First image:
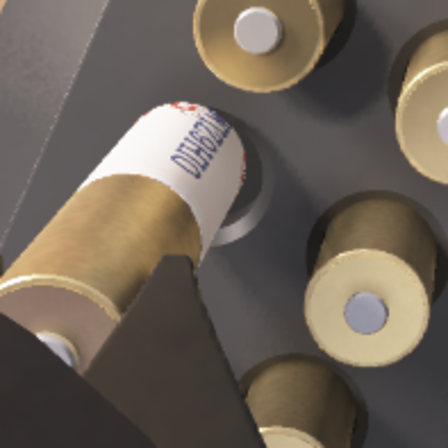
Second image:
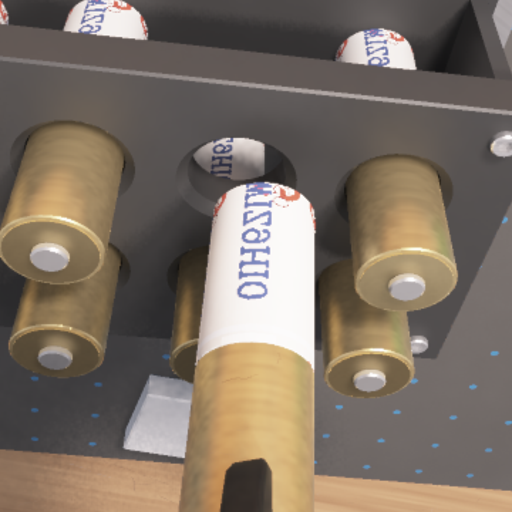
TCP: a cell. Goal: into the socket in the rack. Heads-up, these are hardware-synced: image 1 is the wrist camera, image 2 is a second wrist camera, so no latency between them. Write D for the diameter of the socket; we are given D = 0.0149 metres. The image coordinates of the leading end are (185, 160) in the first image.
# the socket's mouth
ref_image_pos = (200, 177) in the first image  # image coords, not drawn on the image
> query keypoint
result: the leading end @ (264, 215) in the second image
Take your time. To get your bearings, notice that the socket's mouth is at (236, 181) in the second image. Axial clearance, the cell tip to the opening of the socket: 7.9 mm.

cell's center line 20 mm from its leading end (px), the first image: (142, 223)
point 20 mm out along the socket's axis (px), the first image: (162, 231)
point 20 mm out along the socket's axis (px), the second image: (231, 291)
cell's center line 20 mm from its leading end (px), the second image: (256, 338)
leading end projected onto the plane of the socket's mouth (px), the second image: (264, 174)
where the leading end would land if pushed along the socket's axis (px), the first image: (199, 142)

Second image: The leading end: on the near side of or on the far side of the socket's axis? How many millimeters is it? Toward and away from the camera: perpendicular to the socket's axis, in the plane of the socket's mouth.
1.5 mm to the near side

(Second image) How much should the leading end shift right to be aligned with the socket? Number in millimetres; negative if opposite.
-4.2

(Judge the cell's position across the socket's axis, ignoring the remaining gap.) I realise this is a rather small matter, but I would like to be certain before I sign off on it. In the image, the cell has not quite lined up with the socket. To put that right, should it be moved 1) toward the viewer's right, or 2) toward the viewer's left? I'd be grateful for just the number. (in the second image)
2

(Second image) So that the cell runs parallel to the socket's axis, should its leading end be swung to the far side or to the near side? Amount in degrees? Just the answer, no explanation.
1° to the far side

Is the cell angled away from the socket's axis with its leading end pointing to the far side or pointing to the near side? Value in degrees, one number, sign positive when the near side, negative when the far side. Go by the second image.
1

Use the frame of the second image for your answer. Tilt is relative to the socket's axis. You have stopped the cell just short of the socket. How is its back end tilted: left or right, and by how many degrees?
Left, 2°
